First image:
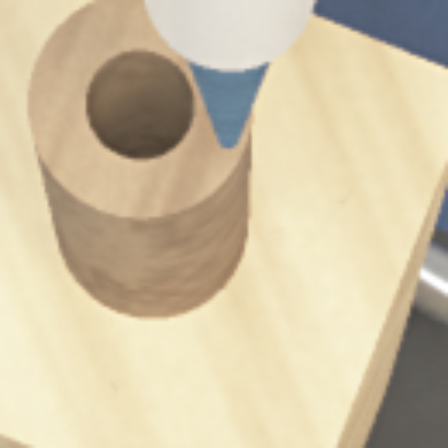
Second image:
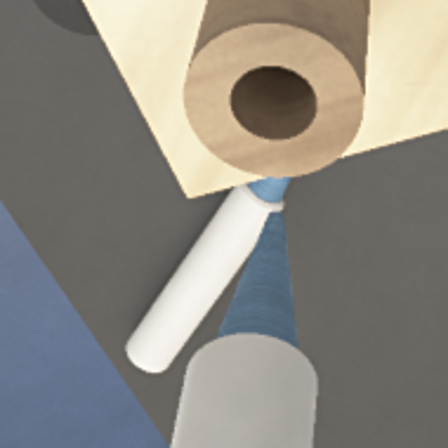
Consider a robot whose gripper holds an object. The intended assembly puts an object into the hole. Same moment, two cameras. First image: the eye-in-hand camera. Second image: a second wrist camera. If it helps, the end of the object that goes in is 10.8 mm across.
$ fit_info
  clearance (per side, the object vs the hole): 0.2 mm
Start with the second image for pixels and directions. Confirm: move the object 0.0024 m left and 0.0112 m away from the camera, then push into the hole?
Not yet. That move goes the wrong way. Move the object 0.0024 m left and 0.0112 m towards the camera. Then guide it straight in.
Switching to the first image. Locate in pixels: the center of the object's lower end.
(228, 138)
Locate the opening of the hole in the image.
(140, 105)
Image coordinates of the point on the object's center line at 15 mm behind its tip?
(229, 68)
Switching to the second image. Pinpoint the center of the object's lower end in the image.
(275, 217)
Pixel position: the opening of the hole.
(273, 103)
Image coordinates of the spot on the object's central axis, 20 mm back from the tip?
(260, 319)
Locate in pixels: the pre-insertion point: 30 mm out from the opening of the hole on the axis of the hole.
(250, 246)
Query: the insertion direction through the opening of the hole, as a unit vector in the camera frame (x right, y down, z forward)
[-0.02, -0.60, 0.80]
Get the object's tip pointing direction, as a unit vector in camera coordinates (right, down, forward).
[-0.02, -0.60, 0.80]
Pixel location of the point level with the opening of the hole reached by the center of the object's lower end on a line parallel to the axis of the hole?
(281, 176)
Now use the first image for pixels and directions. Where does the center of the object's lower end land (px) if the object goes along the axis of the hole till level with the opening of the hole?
(228, 175)
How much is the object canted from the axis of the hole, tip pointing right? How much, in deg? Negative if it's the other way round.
0.0
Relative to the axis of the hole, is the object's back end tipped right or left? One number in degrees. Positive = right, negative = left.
0.0
